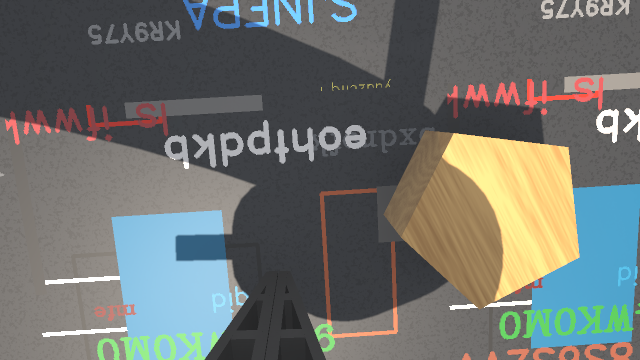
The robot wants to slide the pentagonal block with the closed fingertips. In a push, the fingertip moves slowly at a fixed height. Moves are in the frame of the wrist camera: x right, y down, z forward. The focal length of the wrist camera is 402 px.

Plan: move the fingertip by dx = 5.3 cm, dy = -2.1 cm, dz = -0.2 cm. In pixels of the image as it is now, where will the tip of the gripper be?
(432, 226)

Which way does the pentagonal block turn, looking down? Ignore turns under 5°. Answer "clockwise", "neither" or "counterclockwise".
neither

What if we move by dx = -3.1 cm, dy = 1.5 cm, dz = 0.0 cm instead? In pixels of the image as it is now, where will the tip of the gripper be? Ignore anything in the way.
(189, 329)

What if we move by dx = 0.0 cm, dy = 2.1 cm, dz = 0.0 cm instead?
(279, 347)
